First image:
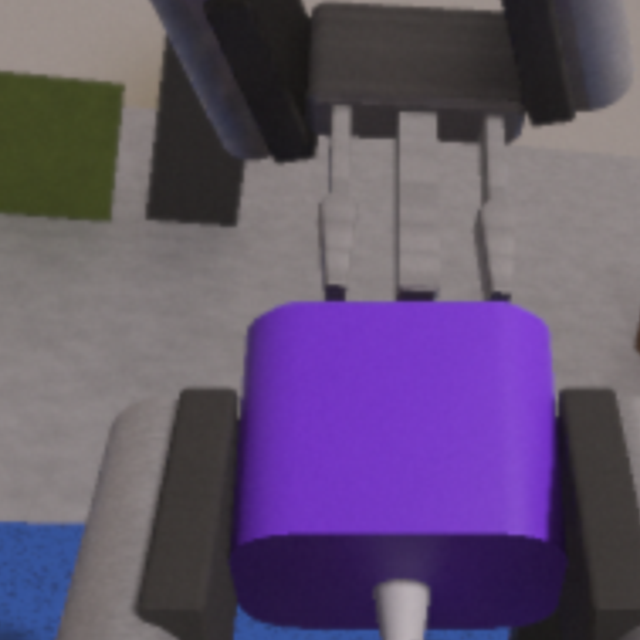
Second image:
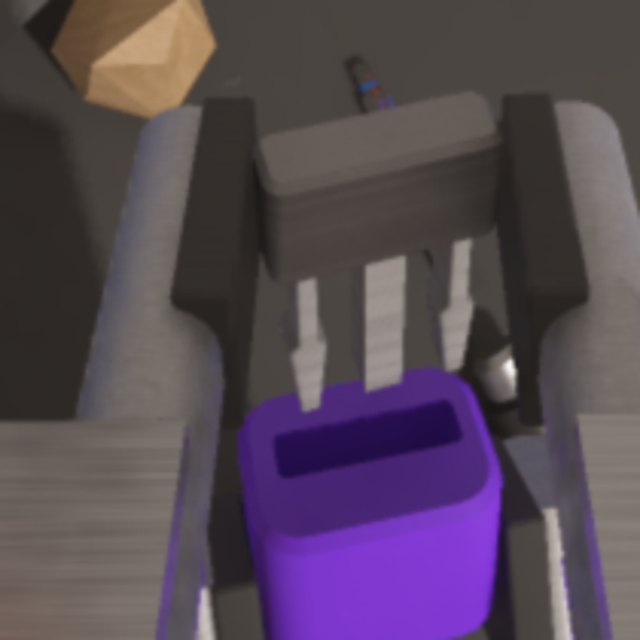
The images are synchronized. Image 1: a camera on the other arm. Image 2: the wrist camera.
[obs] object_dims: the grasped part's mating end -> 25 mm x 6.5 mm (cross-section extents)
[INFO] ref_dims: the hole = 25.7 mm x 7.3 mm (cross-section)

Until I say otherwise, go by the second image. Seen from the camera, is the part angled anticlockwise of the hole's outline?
Yes
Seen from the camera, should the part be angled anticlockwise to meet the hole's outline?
No
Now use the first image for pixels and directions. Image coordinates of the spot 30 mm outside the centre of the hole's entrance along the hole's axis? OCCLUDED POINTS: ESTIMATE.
[401, 159]
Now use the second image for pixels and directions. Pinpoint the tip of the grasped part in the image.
[375, 368]
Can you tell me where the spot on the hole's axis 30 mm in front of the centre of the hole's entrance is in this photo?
[364, 282]
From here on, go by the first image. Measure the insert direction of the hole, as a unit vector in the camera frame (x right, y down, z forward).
[0.00, 0.79, -0.61]
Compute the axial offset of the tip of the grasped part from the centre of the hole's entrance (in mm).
10.0 mm
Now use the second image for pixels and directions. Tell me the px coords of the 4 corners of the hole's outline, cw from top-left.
[270, 434], [450, 397], [465, 441], [279, 480]
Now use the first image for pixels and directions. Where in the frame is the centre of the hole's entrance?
[401, 359]
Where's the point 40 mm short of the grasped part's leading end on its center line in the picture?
[415, 46]
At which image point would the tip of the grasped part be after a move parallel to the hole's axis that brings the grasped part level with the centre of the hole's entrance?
[417, 373]
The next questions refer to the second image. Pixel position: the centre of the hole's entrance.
[367, 438]
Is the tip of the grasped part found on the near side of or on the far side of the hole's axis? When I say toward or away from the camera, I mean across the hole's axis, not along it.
Far side
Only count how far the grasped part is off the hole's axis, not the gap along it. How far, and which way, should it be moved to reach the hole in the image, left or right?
1.3 mm left
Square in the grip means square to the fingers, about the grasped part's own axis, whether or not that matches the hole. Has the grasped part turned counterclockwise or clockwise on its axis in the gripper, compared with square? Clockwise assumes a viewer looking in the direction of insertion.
Counterclockwise
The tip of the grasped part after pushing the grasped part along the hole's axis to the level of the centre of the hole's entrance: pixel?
[376, 417]
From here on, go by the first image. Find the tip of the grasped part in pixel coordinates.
[417, 301]
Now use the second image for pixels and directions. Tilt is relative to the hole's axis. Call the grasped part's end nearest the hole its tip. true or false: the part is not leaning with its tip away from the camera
false
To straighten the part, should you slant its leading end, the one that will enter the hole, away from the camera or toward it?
toward
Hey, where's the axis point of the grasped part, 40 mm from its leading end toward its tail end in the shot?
[378, 159]
